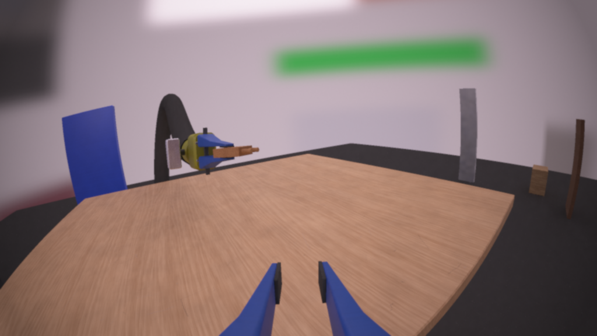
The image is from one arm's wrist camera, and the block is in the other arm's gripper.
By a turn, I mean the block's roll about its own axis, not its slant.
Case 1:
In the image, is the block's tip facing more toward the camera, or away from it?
toward
